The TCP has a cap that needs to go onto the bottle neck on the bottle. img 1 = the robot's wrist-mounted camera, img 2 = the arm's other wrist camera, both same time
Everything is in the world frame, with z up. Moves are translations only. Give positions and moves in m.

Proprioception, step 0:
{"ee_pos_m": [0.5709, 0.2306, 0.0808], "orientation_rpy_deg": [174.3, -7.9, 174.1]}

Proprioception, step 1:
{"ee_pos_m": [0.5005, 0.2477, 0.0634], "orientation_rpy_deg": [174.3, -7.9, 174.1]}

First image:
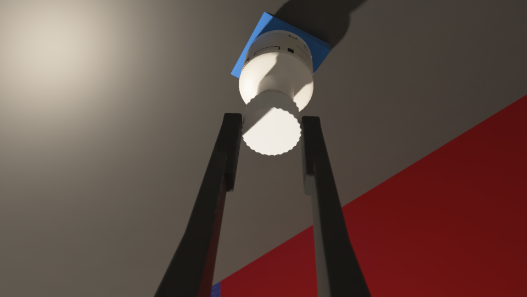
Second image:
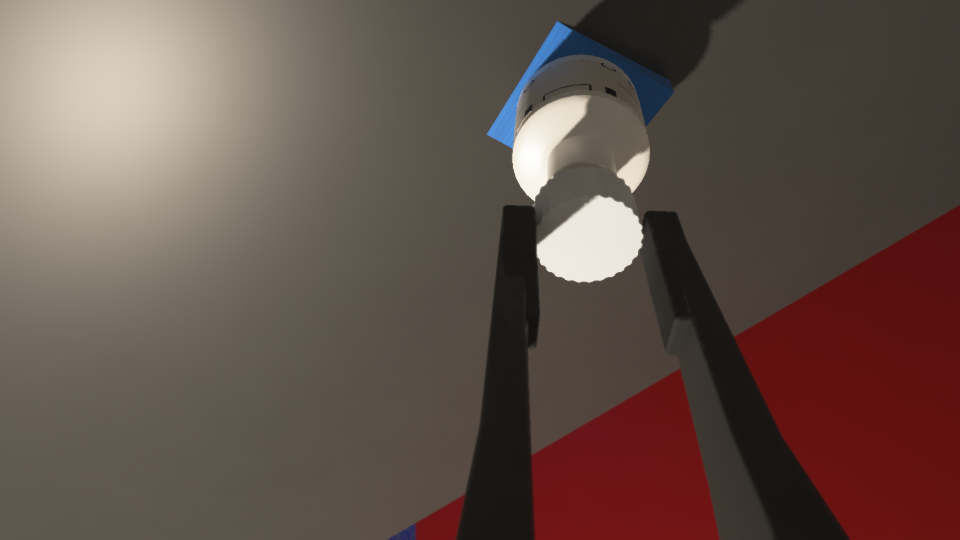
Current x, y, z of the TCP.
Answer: [0.5005, 0.2477, 0.0634]
